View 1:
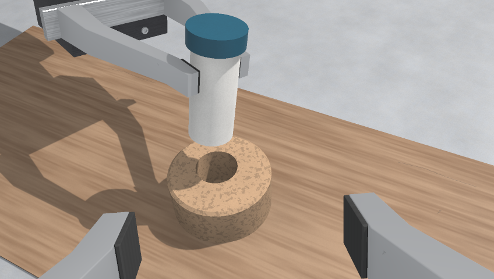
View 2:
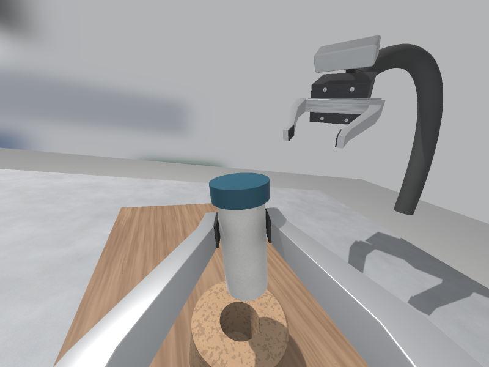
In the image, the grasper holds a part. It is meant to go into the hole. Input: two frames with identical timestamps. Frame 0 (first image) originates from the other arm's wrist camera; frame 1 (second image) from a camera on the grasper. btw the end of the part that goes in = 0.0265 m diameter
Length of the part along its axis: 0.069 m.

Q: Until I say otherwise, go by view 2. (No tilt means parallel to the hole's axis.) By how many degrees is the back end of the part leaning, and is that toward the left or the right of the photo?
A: 11°, toward the left.
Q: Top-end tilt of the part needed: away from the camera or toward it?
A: The top end needs tilting 3° away from the camera.
